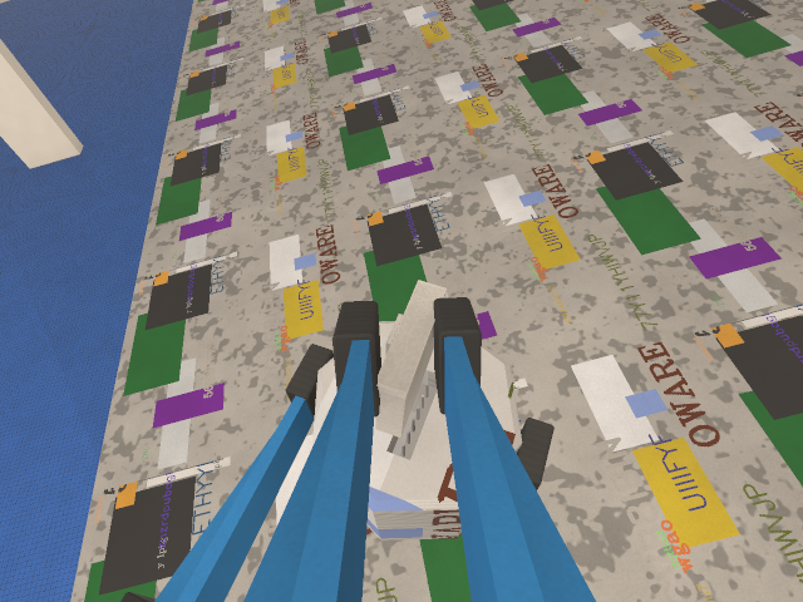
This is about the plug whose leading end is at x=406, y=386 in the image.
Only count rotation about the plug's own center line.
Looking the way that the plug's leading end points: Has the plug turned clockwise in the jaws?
Yes
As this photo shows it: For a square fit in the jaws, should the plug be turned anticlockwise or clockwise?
Anticlockwise
